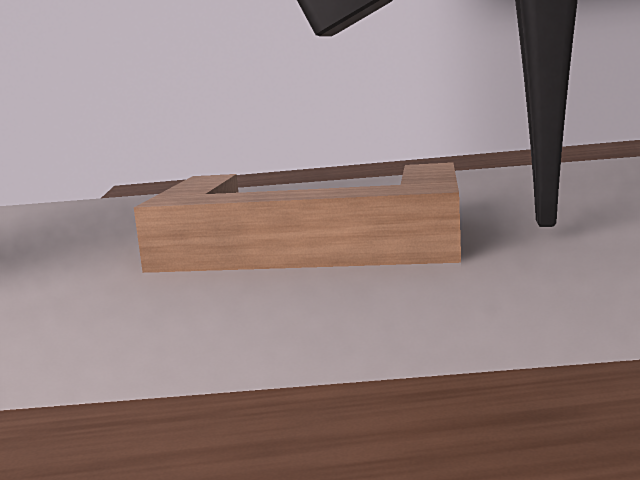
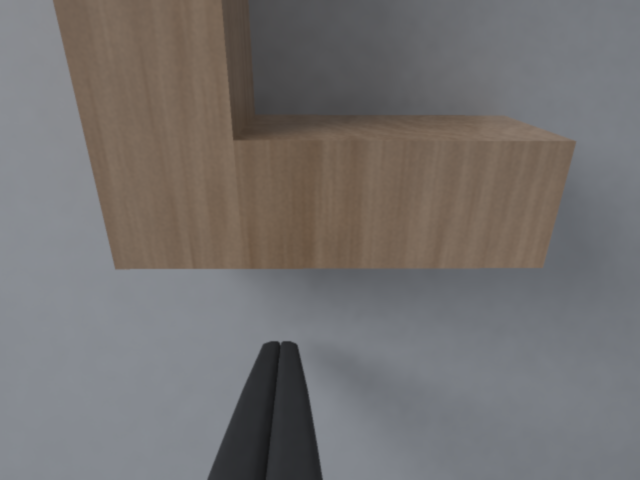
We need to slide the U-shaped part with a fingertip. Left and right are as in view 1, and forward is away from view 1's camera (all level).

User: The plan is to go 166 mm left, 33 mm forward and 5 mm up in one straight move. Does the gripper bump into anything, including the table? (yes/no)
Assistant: yes
